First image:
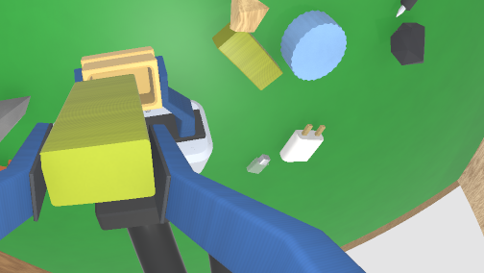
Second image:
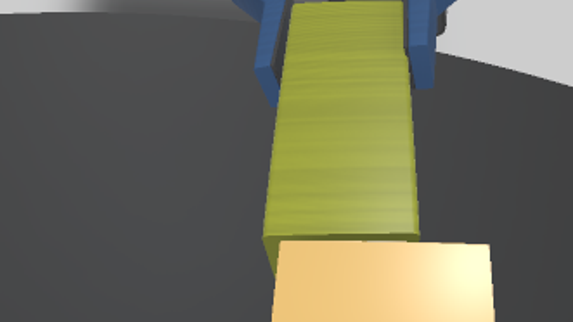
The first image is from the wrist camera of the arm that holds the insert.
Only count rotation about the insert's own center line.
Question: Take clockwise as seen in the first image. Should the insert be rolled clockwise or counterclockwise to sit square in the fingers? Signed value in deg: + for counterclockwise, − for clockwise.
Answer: -10
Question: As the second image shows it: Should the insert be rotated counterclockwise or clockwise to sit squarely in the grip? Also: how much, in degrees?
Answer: 10 degrees counterclockwise
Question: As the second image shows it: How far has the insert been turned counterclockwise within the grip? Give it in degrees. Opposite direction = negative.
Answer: -10
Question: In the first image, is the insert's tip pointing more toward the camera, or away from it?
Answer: Away
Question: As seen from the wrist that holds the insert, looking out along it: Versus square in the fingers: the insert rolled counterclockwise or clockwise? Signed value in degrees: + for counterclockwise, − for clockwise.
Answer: 10
